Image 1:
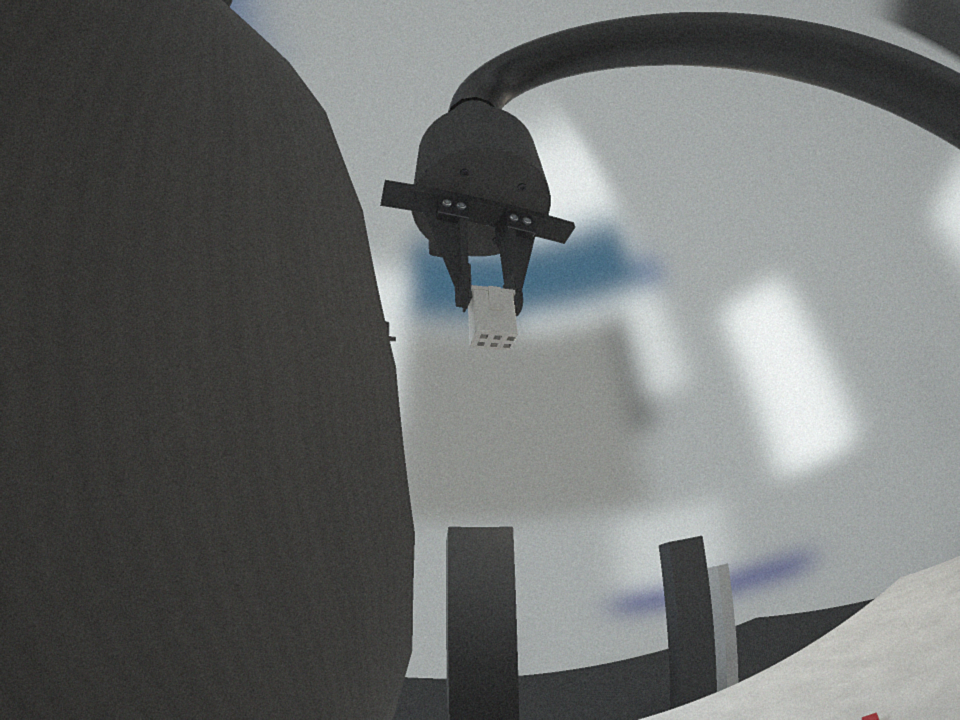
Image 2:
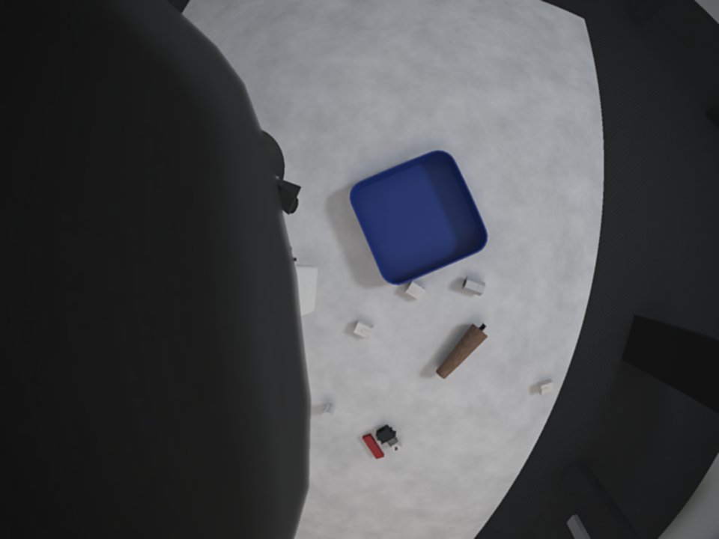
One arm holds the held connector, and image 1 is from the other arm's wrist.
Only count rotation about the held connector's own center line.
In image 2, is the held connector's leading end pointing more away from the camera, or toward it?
away
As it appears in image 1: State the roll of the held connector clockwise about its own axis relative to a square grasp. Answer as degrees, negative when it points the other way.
-5
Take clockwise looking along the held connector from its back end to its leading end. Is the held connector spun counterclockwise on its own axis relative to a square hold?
no
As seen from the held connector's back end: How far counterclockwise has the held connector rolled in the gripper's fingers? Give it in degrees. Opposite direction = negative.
-5
